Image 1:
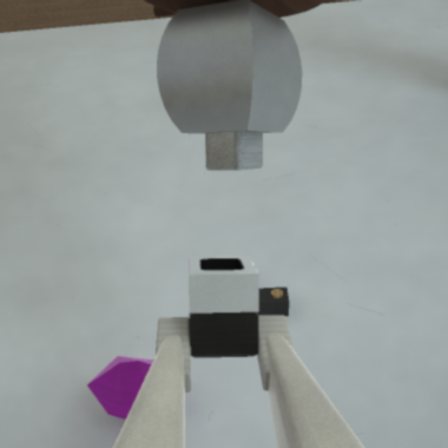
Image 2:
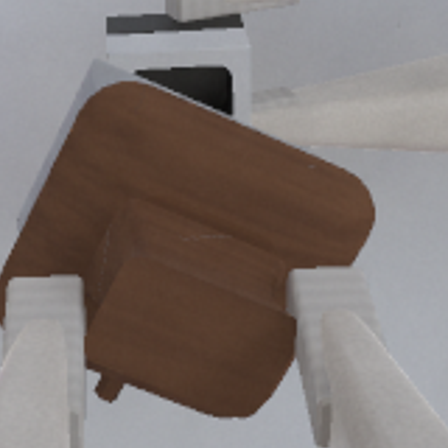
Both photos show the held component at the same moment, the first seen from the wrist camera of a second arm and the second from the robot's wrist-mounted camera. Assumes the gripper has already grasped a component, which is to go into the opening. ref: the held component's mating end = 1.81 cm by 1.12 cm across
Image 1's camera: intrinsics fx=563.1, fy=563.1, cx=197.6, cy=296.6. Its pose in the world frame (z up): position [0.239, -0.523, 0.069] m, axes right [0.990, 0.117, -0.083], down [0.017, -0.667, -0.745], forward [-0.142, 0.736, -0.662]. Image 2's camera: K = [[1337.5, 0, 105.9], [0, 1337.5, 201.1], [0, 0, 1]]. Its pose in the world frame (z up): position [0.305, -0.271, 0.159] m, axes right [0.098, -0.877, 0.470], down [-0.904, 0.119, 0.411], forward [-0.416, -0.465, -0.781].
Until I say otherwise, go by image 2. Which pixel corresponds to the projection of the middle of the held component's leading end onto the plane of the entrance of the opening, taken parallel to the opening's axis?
(156, 77)

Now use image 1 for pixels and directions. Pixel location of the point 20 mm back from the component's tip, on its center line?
(234, 93)

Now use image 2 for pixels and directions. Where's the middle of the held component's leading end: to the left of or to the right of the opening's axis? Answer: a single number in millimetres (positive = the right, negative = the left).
-3.7

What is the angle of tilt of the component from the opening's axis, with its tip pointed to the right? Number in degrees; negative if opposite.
-1

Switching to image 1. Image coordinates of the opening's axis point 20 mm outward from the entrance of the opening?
(220, 192)

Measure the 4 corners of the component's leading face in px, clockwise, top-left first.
(204, 170), (230, 168), (263, 167), (240, 170)

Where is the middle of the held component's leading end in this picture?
(235, 169)

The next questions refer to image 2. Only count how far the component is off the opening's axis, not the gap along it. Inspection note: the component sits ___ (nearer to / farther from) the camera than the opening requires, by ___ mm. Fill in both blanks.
Nearer to, 4.7 mm

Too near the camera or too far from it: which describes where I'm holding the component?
Too near the camera.

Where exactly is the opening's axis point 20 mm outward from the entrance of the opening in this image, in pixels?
(186, 141)

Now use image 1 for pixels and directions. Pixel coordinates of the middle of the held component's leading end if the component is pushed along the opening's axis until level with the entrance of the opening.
(235, 261)

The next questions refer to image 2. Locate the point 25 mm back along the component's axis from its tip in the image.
(172, 197)

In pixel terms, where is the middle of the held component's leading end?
(163, 132)

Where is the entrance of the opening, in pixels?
(180, 99)

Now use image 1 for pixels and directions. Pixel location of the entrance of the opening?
(221, 264)

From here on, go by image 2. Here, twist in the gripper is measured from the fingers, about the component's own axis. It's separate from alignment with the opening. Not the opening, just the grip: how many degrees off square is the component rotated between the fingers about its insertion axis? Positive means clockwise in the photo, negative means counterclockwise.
27°

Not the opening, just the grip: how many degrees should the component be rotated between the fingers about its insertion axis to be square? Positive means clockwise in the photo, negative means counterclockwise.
-27°

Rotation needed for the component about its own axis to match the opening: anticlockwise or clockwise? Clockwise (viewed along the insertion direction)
anticlockwise

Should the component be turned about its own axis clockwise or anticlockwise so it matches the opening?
anticlockwise

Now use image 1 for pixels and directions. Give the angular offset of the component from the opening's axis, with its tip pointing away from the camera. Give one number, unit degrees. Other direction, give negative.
1

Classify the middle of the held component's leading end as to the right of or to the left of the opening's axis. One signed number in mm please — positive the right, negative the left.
4.1
